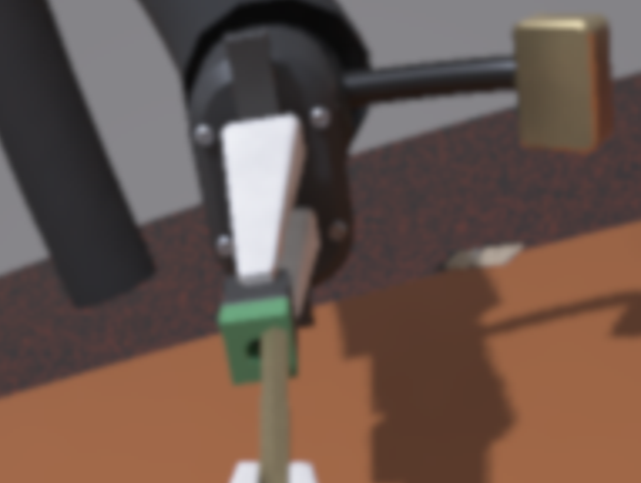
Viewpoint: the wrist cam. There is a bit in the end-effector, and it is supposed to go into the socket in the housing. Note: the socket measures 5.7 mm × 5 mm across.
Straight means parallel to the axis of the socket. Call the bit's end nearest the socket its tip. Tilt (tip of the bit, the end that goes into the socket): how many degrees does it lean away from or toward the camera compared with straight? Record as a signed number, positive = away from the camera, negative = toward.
-3°

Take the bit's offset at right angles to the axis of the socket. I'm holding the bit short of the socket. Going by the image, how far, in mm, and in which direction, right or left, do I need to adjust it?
3.0 mm, left

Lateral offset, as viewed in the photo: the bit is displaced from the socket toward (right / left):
Right

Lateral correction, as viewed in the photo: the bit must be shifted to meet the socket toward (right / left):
Left

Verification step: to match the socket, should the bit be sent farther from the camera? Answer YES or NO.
YES

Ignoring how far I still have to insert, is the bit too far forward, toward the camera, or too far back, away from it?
It's too far forward.

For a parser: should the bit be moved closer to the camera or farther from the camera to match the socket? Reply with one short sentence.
It should be moved farther from the camera.
